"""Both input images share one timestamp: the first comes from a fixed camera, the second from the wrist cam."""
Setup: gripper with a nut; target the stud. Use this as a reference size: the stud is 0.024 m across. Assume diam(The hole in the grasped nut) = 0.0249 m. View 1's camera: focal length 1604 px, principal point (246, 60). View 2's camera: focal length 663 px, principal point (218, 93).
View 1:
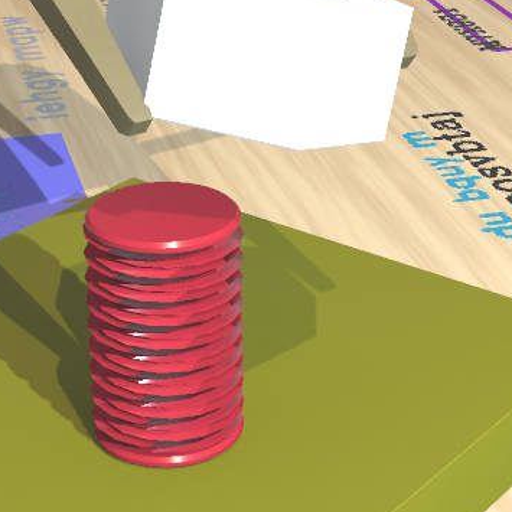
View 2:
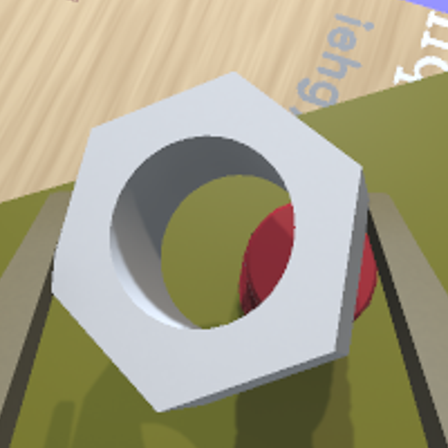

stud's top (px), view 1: (162, 210)
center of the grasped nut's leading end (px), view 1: (237, 109)
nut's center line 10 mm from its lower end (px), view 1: (251, 44)
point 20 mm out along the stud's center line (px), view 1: (159, 82)
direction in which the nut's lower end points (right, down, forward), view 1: [-0.20, 0.97, 0.17]
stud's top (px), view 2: (311, 264)
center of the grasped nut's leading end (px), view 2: (235, 252)
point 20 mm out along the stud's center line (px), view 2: (329, 242)
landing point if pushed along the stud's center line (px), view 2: (234, 265)
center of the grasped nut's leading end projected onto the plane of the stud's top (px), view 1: (238, 189)
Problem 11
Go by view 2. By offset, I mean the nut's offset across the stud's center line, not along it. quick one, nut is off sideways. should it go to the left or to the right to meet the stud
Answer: to the right
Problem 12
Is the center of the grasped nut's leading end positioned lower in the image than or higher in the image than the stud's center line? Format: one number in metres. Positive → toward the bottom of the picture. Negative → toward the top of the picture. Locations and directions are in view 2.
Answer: 0.0001
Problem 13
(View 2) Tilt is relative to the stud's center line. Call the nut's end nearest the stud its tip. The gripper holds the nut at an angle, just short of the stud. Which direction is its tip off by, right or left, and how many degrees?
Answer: Right, 14.8 degrees
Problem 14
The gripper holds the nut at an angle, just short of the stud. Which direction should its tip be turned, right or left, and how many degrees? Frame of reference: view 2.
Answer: Left, 14.8 degrees
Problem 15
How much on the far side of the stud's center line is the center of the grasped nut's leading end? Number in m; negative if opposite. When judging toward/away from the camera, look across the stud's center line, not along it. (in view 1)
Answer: 0.0075
